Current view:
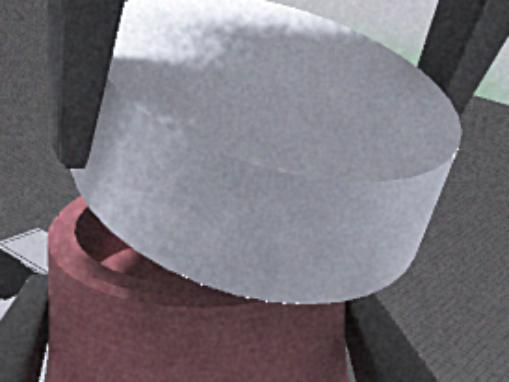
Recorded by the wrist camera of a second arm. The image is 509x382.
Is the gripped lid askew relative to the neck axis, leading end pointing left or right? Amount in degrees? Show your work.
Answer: Leading end at (244, 179)
10 mm back along its center line: (262, 118)
If it were straight, that would be at (245, 110)
The difference has a component of 16.9 px right
At about 7.39 px/mm, that's 16.9 / 7.39 = 2.3 mm
Its back end leans asin(2.3 / 10) = 13° that way, so its leading end points left
=> left, 13°
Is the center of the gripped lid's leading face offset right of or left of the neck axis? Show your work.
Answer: Leading end at (244, 179), neck at (196, 223)
Gap along the axis ≈ 8.7 mm
Pushed straight on, it lands at (243, 237)
Its miss has a component of 47.0 px right
Scale that way ≈ 6.99 px/mm
Offset = 47.0 / 6.99 = 6.7 mm
=> right
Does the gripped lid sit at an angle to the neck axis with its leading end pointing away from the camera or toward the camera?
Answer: away
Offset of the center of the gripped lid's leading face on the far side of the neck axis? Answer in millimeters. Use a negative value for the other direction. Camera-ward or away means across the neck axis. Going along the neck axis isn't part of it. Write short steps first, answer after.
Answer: Leading end at (244, 179), neck at (196, 223)
Gap along the axis ≈ 8.7 mm
Pushed straight on, it lands at (243, 237)
Its miss has a component of 13.0 px toward the camera
Scale that way ≈ 3.1 px/mm
Offset = 13.0 / 3.1 = 4.2 mm
=> -4.2
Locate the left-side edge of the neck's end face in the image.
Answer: (55, 221)
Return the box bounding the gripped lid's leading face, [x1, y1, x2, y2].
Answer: [69, 89, 417, 305]
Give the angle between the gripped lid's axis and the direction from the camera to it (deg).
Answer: 58°
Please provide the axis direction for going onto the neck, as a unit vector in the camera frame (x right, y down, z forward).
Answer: [0.00, 0.98, 0.20]
